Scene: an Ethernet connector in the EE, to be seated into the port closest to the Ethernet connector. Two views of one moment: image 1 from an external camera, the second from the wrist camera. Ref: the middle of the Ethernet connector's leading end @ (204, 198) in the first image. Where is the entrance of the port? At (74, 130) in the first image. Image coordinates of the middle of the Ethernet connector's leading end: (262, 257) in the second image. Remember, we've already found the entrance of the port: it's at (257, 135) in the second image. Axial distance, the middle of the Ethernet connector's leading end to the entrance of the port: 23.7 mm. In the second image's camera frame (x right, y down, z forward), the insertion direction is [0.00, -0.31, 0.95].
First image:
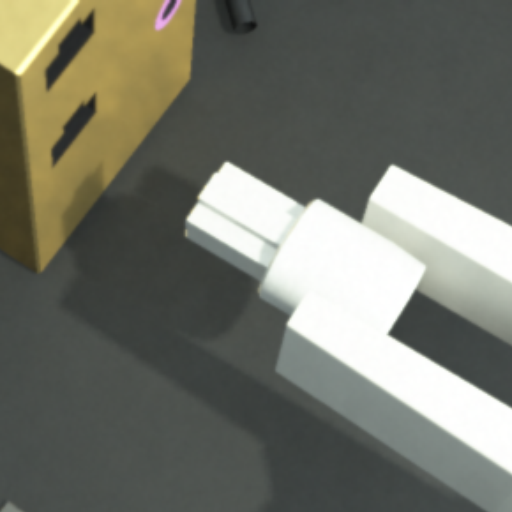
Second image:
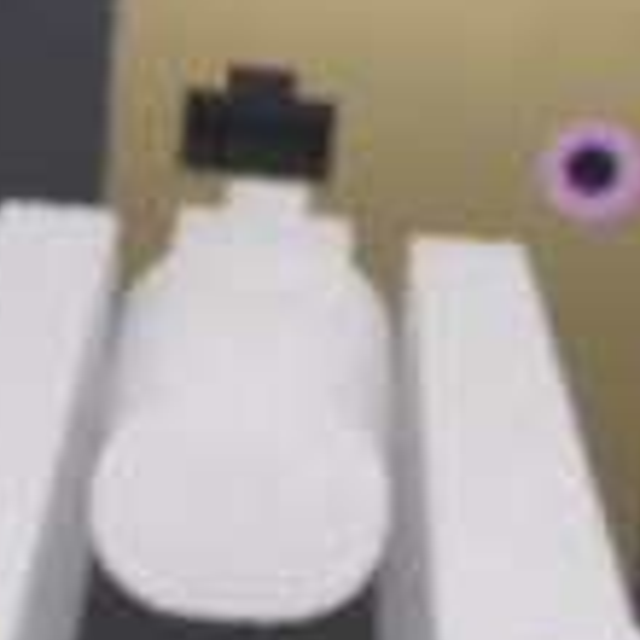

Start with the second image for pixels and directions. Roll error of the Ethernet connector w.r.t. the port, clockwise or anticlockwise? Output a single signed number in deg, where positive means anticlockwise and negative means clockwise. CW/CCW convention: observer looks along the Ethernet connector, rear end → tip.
0
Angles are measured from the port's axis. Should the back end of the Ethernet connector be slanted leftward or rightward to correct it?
It should be slanted leftward.
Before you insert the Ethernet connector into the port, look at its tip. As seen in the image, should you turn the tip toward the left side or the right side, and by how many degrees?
The right side, 3 degrees
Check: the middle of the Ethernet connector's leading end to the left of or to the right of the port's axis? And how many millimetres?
2 mm right
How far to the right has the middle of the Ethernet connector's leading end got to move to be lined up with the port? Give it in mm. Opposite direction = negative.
-2
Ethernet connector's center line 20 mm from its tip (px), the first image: (313, 262)
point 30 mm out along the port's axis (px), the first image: (229, 231)
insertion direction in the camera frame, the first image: [-0.81, -0.56, 0.16]
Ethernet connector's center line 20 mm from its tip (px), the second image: (250, 386)
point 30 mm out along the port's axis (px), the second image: (219, 289)
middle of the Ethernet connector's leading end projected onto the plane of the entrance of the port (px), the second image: (287, 140)
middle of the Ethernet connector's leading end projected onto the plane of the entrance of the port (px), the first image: (82, 119)
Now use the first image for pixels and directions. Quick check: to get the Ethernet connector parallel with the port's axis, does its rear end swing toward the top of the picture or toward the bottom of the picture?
down
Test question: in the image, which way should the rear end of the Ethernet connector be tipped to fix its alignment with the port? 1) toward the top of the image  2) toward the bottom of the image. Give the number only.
2
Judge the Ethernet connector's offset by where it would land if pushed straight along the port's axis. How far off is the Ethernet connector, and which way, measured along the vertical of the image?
2 mm toward the top
